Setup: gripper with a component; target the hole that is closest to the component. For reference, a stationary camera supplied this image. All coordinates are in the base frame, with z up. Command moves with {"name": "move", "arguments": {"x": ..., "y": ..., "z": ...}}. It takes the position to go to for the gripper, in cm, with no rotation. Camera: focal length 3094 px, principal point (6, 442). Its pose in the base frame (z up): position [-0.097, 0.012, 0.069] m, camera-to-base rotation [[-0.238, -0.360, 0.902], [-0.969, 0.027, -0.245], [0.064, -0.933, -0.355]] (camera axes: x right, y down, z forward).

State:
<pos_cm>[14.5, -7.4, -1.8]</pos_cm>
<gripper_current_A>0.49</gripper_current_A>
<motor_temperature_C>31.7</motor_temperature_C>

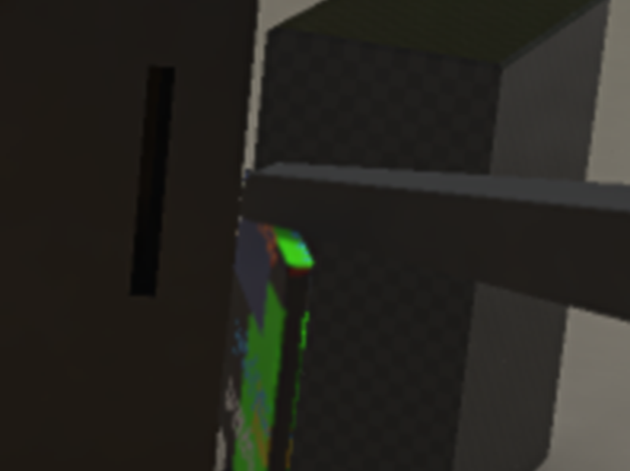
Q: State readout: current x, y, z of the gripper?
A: [14.5, -7.4, -1.8]

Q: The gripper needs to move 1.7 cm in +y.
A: {"name": "move", "arguments": {"x": 14.5, "y": -5.7, "z": -1.8}}
